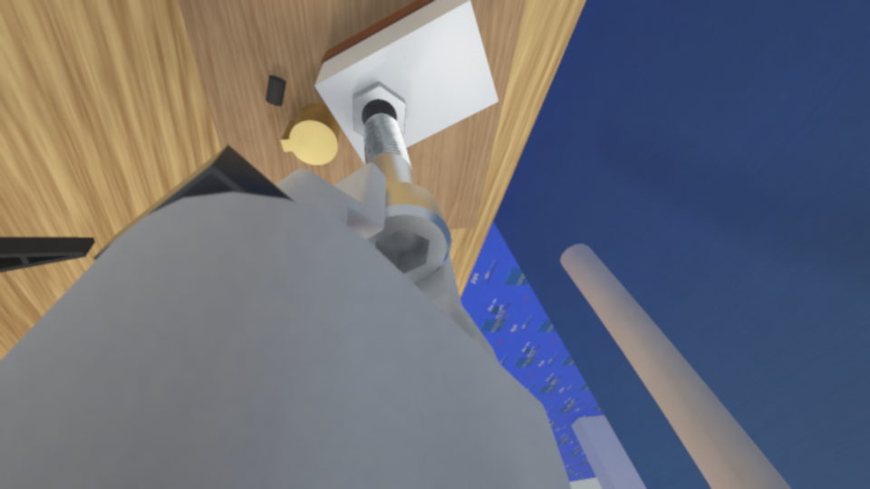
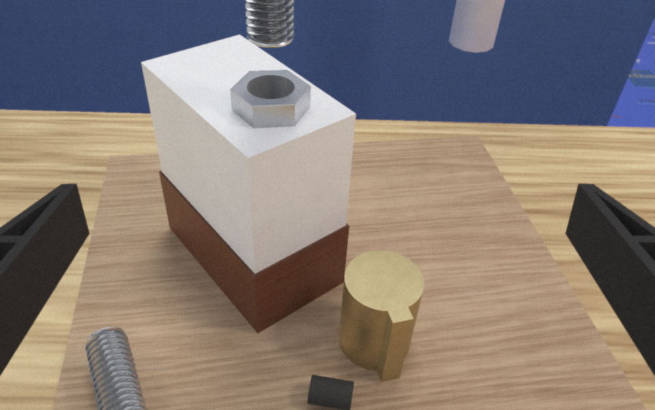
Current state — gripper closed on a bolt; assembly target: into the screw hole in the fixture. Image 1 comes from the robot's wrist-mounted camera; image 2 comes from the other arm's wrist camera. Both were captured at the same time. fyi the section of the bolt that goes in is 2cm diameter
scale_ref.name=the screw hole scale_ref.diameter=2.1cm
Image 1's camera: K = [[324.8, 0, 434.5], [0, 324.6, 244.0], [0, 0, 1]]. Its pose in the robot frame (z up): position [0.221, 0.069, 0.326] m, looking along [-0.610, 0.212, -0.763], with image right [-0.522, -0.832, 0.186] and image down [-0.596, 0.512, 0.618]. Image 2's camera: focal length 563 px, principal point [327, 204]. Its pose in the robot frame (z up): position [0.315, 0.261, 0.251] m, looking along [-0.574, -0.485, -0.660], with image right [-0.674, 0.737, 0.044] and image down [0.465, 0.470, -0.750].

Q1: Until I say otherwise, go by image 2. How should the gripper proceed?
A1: It's lined up and straight, so slide it straight in.
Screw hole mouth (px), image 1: [379, 117]
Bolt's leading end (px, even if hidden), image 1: [381, 131]
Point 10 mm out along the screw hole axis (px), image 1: [380, 123]
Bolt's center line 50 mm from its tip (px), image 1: [388, 172]
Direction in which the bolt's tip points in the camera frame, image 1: [-0.18, -0.61, 0.77]
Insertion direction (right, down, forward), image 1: [-0.19, -0.62, 0.76]
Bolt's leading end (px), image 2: [270, 37]
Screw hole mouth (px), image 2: [270, 86]
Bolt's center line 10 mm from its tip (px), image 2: [269, 14]
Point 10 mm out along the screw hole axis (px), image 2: [270, 65]
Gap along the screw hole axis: 22.6 mm
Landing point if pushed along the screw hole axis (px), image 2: [271, 86]
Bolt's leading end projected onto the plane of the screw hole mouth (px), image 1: [379, 118]
